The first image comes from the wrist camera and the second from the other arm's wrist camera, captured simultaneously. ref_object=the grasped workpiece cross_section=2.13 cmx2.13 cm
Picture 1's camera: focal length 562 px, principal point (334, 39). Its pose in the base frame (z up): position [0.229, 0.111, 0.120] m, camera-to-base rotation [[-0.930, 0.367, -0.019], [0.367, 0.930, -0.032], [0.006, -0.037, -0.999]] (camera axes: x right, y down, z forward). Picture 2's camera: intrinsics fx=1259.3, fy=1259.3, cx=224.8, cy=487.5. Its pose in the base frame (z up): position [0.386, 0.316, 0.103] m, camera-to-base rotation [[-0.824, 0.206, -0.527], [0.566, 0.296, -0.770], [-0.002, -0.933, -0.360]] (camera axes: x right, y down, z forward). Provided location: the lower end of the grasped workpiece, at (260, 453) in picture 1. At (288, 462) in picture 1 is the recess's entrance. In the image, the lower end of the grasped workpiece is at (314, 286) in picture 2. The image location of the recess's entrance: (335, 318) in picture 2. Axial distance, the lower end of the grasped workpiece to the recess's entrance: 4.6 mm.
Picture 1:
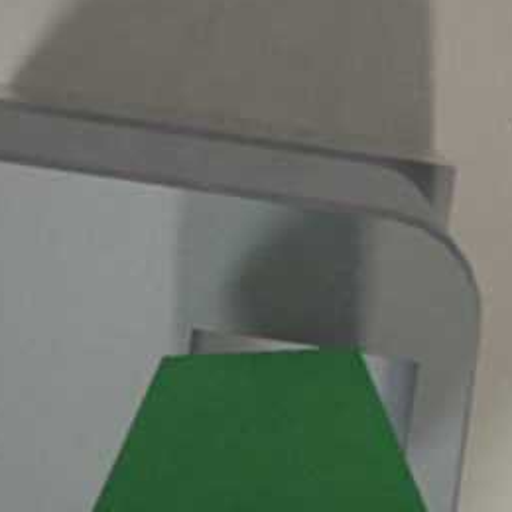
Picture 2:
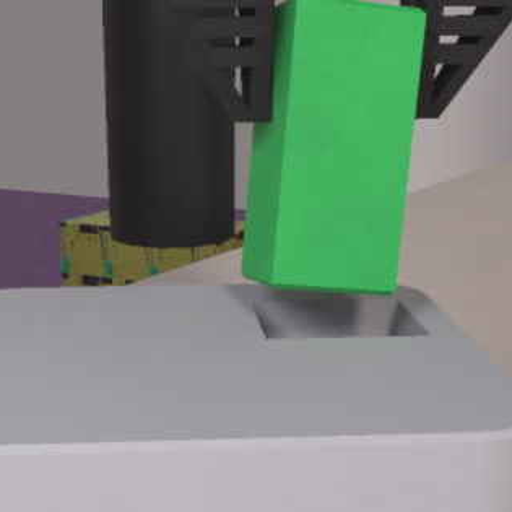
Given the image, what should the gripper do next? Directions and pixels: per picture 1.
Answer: Tilt the grasped workpiece's tail end 5° to the left and 8° away from the viewer, pivoting on its tip. Roll it 8° clockwise, as seen from its tail end. Shift the grasped workpiece 3.2 mm to the right and 3.7 mm away from the viewer. Then guide it straight in.
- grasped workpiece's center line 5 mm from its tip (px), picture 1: (260, 482)
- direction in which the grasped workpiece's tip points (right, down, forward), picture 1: [-0.12, 0.15, 0.98]
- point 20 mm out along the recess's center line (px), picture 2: (339, 199)
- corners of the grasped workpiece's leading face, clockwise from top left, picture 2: (245, 278), (350, 285), (388, 295), (274, 288)
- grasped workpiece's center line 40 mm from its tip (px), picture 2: (338, 42)
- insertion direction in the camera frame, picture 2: [0.00, 0.93, 0.36]
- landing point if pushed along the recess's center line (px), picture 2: (314, 313)
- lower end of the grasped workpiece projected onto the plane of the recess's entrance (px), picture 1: (265, 425)

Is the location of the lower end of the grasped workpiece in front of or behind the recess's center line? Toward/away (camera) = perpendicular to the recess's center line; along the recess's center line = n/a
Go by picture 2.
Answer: behind

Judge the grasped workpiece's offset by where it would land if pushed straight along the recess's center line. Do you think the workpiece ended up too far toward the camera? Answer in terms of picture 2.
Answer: No

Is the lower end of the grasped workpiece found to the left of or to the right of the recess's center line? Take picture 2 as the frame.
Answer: left
